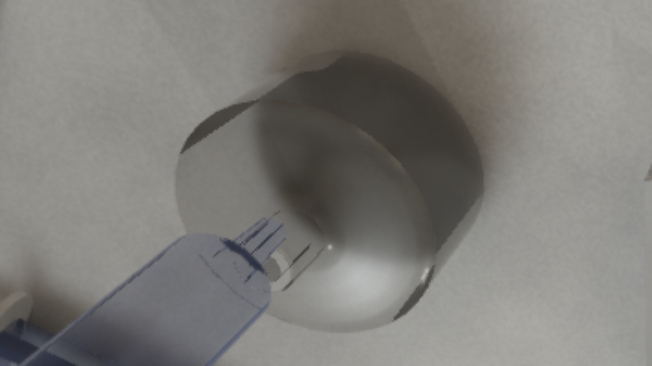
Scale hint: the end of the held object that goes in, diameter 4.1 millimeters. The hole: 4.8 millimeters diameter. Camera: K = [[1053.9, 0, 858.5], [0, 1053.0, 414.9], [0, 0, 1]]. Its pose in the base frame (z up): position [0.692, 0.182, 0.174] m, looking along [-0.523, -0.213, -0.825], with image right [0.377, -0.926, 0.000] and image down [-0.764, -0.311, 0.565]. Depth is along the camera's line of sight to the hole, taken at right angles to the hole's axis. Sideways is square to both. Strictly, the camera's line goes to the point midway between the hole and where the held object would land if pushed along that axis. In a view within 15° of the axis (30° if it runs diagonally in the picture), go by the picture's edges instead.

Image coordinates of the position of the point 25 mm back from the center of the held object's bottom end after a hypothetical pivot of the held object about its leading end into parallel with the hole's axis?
(156, 335)

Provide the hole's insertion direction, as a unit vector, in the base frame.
[0.00, 0.00, -1.00]

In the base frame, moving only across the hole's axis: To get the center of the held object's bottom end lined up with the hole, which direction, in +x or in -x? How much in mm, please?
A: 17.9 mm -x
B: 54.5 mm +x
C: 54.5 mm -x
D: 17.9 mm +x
A

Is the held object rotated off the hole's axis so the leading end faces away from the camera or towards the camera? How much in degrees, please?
0 degrees

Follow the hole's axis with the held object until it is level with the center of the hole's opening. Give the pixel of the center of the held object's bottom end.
(333, 174)

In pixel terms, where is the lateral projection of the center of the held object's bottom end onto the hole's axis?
(197, 330)

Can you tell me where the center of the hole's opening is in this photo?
(262, 267)

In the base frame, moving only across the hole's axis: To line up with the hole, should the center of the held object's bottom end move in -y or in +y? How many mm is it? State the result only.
+y, 7.6 mm

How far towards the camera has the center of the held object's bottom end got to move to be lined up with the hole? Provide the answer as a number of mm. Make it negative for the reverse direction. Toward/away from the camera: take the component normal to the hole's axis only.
-19.3

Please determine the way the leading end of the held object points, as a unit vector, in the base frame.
[0.00, 0.00, -1.00]

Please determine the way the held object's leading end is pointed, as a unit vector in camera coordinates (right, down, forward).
[0.00, -0.57, 0.83]

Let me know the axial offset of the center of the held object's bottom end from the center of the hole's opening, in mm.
17.8 mm
